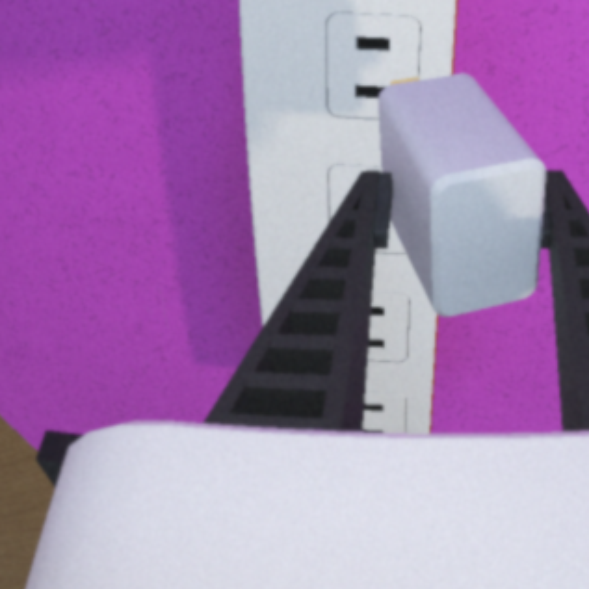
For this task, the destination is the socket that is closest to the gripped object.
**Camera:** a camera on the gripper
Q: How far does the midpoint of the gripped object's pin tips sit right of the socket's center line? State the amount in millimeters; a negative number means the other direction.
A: 9
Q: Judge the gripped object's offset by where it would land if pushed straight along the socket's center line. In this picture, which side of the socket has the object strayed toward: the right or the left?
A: It has strayed toward the right.
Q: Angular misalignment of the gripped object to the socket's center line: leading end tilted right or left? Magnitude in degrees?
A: Left, 19°
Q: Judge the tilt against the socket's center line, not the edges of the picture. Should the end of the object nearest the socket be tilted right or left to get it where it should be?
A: right
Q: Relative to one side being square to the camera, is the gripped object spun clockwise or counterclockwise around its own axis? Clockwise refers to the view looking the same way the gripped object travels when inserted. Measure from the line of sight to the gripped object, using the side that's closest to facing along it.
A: Clockwise
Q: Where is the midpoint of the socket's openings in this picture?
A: (372, 68)
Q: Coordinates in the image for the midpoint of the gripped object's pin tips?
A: (404, 107)
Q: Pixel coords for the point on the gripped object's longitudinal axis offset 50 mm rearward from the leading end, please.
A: (486, 239)
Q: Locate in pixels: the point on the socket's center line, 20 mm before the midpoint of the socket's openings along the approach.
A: (364, 106)
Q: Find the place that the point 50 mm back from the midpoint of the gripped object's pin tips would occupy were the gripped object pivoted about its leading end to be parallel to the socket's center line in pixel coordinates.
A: (390, 244)
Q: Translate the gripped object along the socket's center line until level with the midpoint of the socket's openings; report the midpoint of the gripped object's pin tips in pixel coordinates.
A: (408, 69)
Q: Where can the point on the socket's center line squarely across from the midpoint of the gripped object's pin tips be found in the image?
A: (365, 105)
